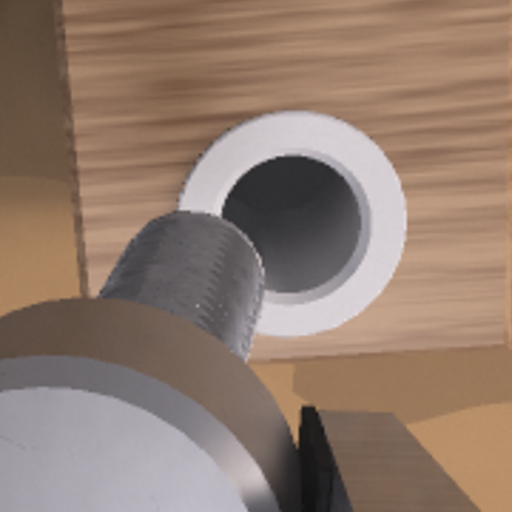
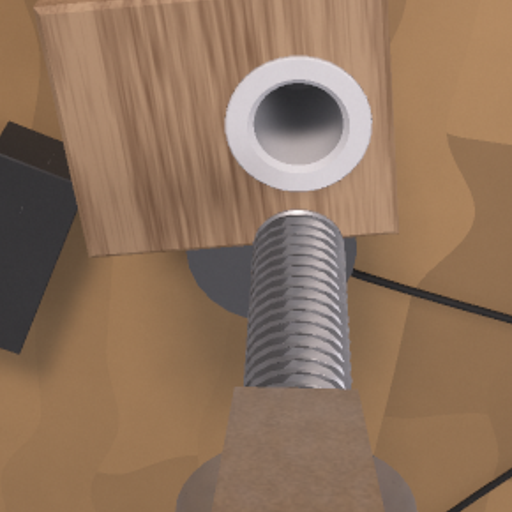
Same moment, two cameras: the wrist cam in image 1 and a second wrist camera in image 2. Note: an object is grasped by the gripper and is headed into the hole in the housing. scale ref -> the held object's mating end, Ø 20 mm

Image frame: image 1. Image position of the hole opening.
[290, 228]

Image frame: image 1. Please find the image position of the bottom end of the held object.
[192, 281]

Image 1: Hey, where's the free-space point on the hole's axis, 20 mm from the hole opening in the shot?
[299, 267]

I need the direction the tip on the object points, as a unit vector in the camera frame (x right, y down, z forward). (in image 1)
[0.16, -0.40, 0.90]

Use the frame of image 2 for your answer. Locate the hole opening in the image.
[298, 127]

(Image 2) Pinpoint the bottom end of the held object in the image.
[298, 243]

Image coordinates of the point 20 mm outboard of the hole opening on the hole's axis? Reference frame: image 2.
[298, 166]

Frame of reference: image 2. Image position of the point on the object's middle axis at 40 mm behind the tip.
[297, 379]

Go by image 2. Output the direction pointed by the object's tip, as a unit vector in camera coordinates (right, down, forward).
[0.01, -0.59, 0.81]

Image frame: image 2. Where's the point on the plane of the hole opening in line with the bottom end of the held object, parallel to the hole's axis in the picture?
[298, 183]

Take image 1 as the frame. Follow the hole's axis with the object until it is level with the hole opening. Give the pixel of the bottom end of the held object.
[192, 225]

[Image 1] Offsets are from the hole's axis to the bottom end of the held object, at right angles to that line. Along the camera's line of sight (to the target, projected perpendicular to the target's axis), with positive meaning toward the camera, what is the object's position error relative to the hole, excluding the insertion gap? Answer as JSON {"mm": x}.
{"mm": 2}

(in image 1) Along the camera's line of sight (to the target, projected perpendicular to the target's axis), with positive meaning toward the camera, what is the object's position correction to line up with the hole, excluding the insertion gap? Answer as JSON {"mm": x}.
{"mm": -2}

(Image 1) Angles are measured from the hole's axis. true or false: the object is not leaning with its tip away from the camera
false

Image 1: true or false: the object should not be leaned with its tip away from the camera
true

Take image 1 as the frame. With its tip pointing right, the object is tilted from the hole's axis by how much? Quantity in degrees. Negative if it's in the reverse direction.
7

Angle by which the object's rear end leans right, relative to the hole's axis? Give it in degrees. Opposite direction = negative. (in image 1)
-7

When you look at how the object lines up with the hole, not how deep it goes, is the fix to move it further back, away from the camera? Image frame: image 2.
No

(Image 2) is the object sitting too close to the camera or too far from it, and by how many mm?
too far from the camera, 14 mm
